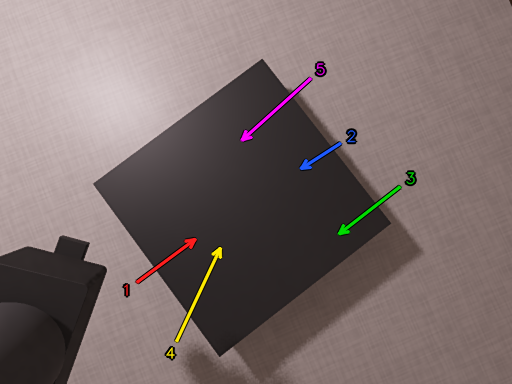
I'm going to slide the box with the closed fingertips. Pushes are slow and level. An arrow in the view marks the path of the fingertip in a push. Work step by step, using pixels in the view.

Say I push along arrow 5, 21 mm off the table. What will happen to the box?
Center of mass: [242, 203]
Path: [310, 78] to [242, 139]
Looking along the push, its line passes 53 mm right of the center of mass.
Pushing on the right turns it counterclockwise.
Answer: It slides, and turns counterclockwise by about 15° (seen from above).
